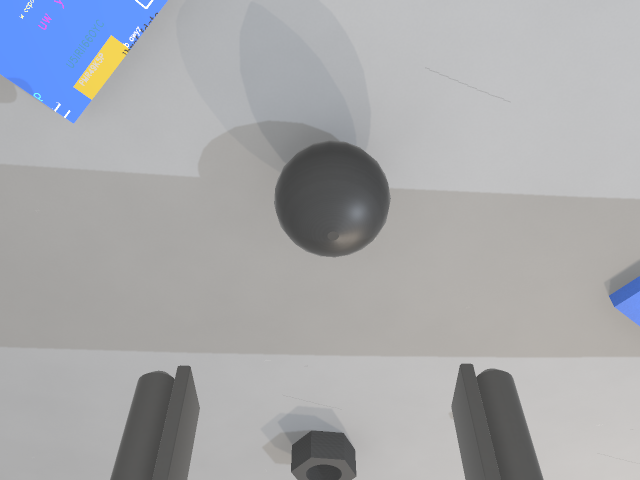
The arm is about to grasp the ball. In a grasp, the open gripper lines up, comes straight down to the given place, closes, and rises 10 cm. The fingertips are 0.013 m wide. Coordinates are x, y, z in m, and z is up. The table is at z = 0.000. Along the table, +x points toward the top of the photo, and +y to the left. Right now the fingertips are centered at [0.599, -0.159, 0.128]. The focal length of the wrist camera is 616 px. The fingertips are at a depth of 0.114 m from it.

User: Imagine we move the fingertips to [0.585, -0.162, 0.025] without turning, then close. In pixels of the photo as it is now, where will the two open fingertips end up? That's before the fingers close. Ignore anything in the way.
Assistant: [259, 156] and [405, 154]

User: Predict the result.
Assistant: It slips out as the fingers close.

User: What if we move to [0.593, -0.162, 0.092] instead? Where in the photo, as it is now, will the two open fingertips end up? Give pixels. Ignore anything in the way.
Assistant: [234, 275] and [437, 273]

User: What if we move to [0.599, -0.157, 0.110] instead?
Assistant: [198, 315] and [429, 314]

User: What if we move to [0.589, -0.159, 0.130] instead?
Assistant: [201, 425] and [448, 424]

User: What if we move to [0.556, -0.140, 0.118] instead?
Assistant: [148, 459] and [345, 458]

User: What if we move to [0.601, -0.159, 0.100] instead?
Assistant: [214, 271] and [434, 270]

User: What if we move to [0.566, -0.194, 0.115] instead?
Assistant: [372, 427] and [576, 425]

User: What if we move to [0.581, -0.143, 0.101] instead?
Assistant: [158, 339] and [360, 337]
